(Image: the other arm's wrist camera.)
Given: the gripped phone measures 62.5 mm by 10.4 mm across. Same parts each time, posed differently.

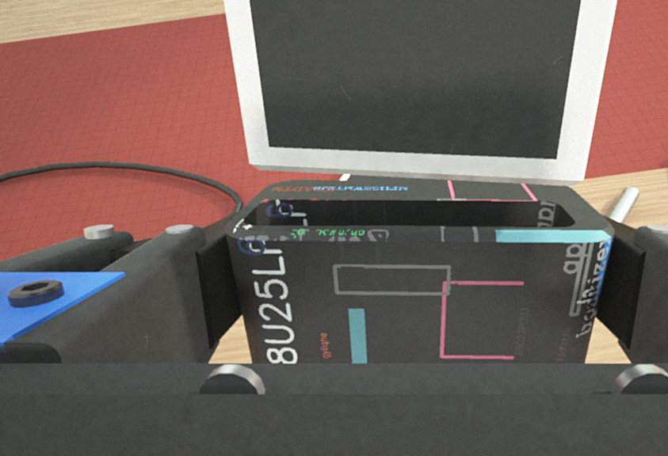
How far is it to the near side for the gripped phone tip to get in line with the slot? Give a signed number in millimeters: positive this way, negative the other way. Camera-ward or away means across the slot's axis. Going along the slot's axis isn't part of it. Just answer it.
-2.9

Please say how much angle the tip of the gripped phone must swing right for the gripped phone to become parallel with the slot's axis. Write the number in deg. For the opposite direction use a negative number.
0

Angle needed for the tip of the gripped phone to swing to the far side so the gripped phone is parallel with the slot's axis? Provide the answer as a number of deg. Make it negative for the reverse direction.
0

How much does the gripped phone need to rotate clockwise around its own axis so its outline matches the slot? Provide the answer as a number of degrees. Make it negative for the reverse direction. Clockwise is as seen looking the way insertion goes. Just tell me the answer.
-9

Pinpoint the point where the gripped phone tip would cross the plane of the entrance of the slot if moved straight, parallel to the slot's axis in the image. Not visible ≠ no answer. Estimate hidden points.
(409, 217)

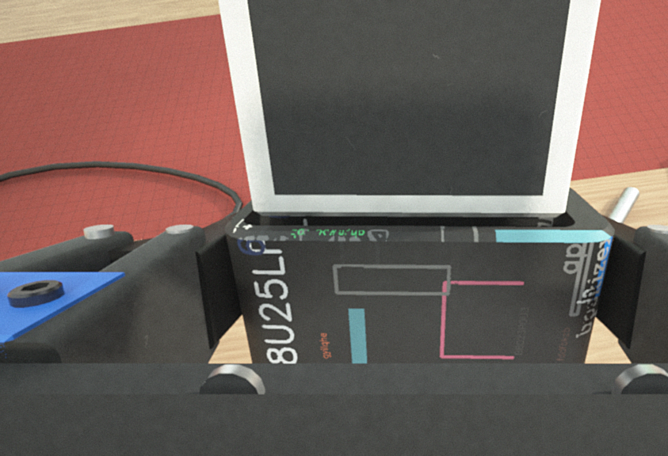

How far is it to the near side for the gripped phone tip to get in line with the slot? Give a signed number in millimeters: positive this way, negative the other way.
0.0

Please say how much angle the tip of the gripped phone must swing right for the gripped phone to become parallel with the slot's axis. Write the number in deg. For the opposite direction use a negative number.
0

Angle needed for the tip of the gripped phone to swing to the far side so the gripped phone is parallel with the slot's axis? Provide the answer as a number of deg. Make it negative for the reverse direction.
0

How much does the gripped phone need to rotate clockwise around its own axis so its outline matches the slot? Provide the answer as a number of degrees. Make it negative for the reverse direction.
0

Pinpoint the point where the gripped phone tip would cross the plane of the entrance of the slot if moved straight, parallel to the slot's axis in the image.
(408, 212)

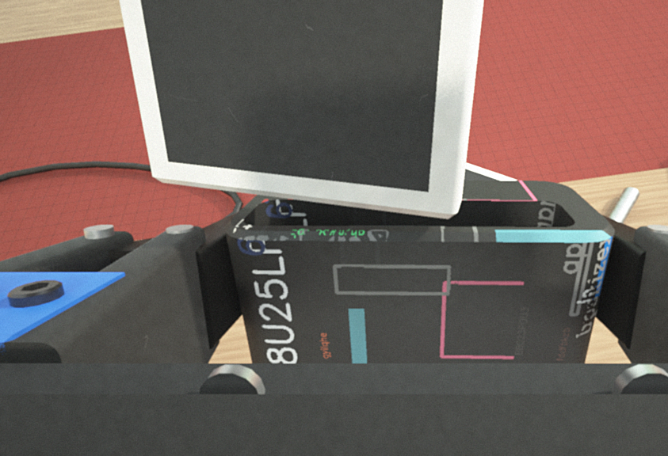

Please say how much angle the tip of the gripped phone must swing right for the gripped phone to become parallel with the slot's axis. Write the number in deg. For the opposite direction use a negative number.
3

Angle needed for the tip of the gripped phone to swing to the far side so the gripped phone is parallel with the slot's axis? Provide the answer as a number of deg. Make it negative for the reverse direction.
1

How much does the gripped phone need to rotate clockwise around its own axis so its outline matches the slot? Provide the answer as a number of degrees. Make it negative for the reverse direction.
-12

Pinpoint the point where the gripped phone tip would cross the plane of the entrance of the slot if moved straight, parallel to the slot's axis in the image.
(306, 216)
